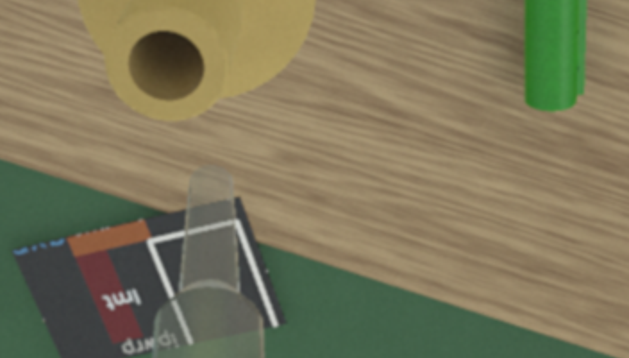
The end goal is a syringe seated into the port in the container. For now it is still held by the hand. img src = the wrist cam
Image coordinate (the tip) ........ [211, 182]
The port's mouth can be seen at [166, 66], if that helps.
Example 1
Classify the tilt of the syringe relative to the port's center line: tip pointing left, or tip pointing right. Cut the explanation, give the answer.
Left
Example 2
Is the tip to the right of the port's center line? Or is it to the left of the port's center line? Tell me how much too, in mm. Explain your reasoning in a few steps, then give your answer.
Tip at [211, 182], port at [166, 66]
Gap along the axis ≈ 17.4 mm
Pushed straight in, it lands at [229, 107]
Its miss has a component of 72.4 px right
Scale that way ≈ 8.57 px/mm
Offset = 72.4 / 8.57 = 8.4 mm
So: Right, 8.4 mm
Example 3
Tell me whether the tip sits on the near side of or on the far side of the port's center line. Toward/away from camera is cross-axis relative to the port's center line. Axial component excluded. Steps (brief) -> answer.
Tip at [211, 182], port at [166, 66]
Gap along the axis ≈ 17.4 mm
Pushed straight in, it lands at [229, 107]
Its miss has a component of 21.3 px to the far side
Scale that way ≈ 7.68 px/mm
Offset = 21.3 / 7.68 = 2.8 mm
So: Far side
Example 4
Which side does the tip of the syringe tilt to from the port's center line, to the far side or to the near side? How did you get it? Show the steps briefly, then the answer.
Tip at [211, 182]
20 mm back along its center line: [208, 323]
If it were straight, that would be at [183, 297]
The difference has a component of 20.0 px to the far side
At about 9.34 px/mm, that's 20.0 / 9.34 = 2.1 mm
Its tail end leans asin(2.1 / 20) = 6° that way, so its tip points to the near side
So: Near side
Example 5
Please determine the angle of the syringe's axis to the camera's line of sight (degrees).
38°
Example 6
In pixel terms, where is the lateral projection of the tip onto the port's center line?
[139, 135]
